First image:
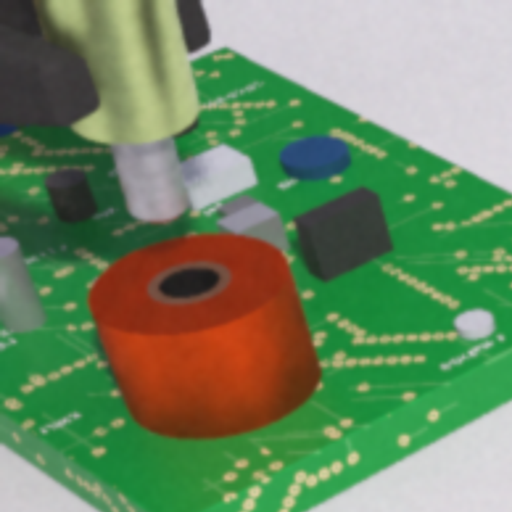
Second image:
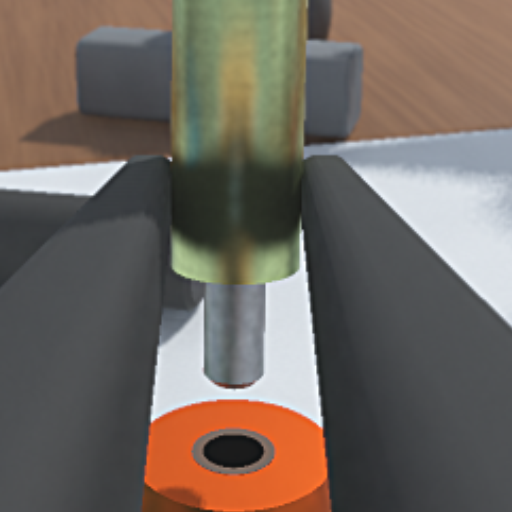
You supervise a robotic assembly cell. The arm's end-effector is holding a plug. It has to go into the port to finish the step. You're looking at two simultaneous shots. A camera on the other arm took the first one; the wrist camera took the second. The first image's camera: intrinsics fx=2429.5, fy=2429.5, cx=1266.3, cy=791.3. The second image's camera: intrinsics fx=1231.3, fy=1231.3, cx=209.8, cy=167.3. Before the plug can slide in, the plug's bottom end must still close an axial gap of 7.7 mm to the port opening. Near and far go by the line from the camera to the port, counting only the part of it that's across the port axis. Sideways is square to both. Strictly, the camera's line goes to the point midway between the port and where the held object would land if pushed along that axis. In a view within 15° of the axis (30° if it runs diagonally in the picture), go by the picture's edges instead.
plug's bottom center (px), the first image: (160,211)
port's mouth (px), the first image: (189,283)
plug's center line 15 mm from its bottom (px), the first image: (123,71)
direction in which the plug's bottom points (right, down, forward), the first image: [-0.11, 0.68, 0.73]
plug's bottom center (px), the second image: (233,380)
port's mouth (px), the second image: (233,451)
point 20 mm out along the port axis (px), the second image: (233,253)
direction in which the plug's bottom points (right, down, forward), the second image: [-0.01, 0.97, 0.22]
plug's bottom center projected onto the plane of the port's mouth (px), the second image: (233,454)
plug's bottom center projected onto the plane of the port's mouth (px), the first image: (184,281)

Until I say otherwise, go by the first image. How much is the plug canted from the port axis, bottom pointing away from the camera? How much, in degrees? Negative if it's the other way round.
5.9

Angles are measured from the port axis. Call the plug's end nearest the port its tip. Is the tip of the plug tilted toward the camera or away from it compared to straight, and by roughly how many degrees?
Away from the camera, 5.9°

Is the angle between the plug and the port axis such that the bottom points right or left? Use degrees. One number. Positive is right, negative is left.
-3.6

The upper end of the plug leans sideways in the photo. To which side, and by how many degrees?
Right, 3.6°

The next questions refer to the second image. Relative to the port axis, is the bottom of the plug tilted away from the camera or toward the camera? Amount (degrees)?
6.9° toward
